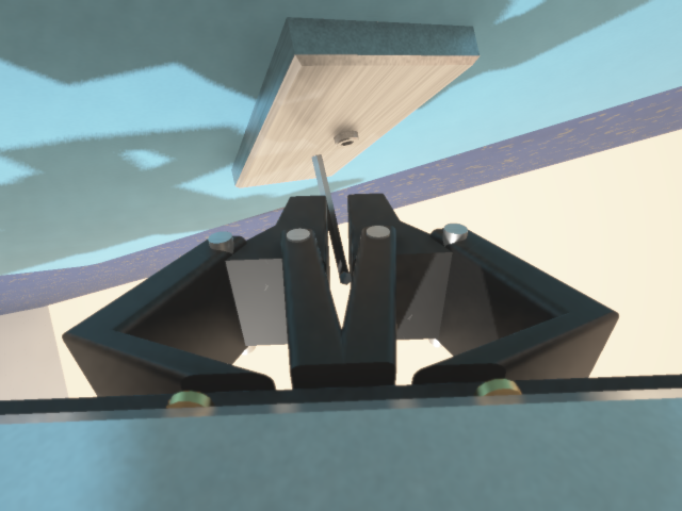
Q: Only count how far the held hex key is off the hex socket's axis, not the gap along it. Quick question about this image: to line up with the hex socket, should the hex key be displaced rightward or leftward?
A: It should be displaced rightward.
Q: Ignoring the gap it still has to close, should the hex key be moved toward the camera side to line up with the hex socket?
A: No
